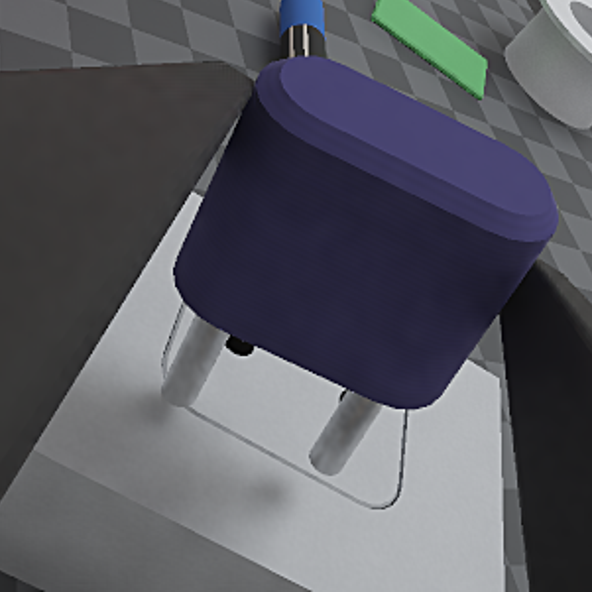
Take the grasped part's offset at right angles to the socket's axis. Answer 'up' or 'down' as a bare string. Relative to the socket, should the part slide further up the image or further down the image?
up

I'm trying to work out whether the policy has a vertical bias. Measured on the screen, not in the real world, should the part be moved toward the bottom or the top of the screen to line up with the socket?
Top

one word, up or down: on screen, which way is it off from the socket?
down

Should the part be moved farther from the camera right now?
Yes

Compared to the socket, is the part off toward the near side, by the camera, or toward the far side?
Toward the near side, 17 mm.

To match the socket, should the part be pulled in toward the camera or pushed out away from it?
Pushed out

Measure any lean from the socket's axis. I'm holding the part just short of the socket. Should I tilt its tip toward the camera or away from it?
Toward the camera.

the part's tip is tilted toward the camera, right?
no

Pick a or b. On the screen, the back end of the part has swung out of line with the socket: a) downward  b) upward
b

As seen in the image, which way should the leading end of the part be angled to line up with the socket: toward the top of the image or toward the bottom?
top

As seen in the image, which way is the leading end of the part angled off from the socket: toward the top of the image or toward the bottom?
bottom

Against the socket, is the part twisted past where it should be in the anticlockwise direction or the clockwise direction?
clockwise

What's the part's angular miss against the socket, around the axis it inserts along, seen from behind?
6 degrees clockwise
